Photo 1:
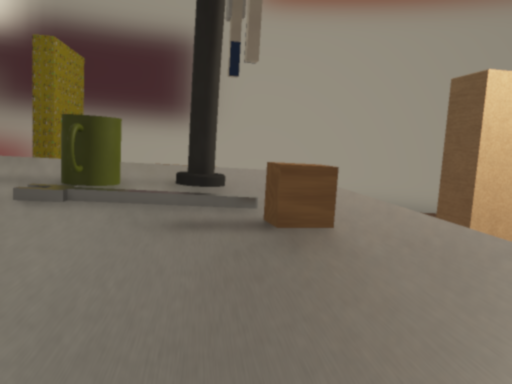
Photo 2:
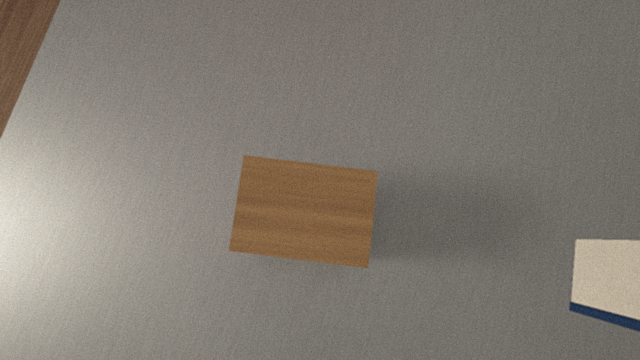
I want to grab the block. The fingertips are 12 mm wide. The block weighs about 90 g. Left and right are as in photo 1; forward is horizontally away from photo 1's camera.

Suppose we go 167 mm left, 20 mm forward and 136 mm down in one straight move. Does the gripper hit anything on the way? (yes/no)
no
